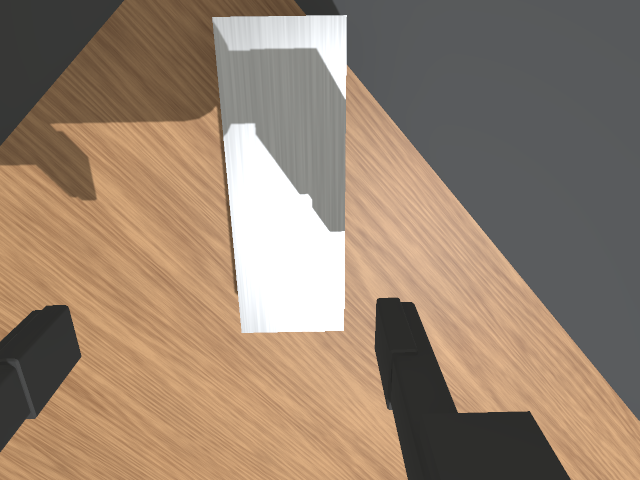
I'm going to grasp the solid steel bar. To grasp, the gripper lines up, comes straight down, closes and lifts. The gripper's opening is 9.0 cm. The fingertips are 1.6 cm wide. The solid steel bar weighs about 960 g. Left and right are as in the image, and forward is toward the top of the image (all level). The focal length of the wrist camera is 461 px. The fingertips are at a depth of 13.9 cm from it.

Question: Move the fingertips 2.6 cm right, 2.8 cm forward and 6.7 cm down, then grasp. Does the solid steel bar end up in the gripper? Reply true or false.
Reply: true
